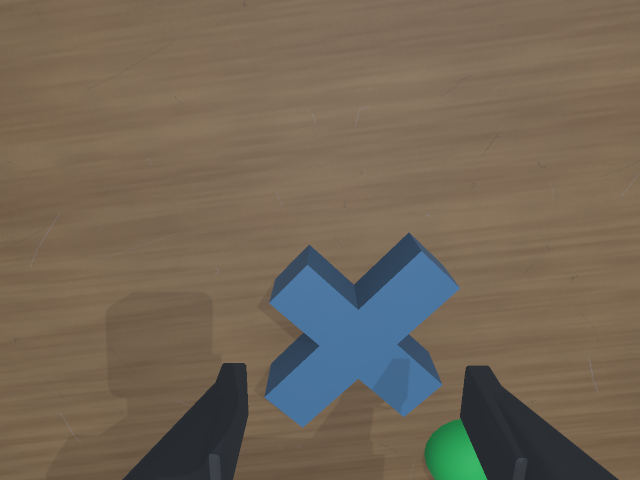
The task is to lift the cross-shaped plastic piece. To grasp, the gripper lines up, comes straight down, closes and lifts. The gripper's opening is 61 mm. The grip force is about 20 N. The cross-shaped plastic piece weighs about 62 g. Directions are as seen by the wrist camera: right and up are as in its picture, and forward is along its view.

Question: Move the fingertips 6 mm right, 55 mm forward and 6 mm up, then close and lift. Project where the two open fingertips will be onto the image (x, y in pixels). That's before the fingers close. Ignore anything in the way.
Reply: (283, 329) and (433, 331)

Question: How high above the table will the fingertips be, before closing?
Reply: 12 mm

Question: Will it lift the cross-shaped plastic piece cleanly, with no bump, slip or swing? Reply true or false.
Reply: true
